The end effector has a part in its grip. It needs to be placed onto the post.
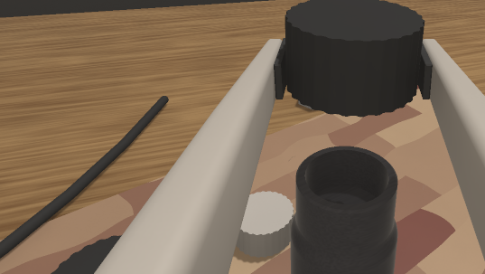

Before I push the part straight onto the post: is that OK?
Yes. It's lined up and straight, so push it straight on.
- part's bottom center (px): (351, 82)
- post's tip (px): (346, 174)
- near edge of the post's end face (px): (345, 210)
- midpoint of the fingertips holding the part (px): (351, 53)
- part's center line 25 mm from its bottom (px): (354, 16)
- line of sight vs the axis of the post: 52 degrees
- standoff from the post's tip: 40.6 mm
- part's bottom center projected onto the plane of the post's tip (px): (346, 175)
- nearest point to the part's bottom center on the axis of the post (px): (351, 82)
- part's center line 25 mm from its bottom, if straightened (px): (354, 16)
